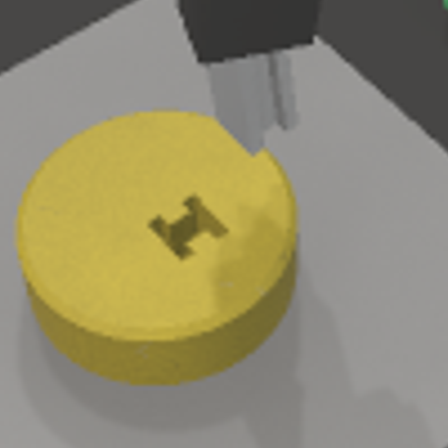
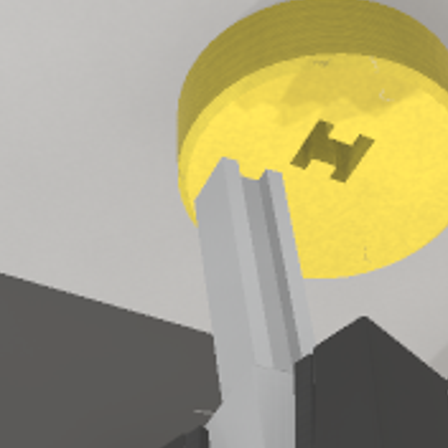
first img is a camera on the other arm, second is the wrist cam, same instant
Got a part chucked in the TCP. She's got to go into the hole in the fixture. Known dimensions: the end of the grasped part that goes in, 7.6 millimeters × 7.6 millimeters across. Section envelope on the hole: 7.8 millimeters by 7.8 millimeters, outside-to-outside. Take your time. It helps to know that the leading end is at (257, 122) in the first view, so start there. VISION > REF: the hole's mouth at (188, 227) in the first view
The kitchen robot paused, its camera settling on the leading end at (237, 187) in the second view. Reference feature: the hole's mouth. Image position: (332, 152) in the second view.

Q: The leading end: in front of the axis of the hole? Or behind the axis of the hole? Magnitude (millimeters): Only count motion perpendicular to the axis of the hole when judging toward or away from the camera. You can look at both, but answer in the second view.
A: in front, 5.5 mm
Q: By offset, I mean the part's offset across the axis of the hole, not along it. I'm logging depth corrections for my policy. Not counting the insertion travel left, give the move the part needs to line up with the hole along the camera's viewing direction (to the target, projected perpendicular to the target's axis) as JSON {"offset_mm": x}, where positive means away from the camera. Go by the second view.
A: {"offset_mm": 5.5}
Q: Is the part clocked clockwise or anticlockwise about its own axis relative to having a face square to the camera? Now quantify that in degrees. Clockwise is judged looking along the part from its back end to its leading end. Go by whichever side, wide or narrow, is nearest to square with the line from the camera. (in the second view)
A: clockwise, 32.7°
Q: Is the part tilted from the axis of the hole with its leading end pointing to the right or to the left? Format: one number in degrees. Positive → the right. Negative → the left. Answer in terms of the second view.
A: -4.7
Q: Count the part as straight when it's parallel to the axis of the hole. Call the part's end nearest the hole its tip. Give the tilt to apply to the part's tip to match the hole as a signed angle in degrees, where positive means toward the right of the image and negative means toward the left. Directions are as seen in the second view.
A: +4.7°
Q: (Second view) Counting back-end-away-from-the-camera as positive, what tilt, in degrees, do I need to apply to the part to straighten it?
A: -3.3 degrees
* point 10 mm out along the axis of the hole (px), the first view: (184, 181)
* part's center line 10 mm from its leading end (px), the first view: (249, 75)
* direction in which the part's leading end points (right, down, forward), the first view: [0.09, 0.61, 0.79]
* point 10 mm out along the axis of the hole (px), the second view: (338, 207)
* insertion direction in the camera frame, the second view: [-0.06, -0.76, 0.64]
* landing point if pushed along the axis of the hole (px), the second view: (234, 125)
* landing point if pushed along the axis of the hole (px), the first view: (258, 174)
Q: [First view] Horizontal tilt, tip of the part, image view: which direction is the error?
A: Right
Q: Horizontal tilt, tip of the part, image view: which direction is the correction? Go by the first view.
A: Left
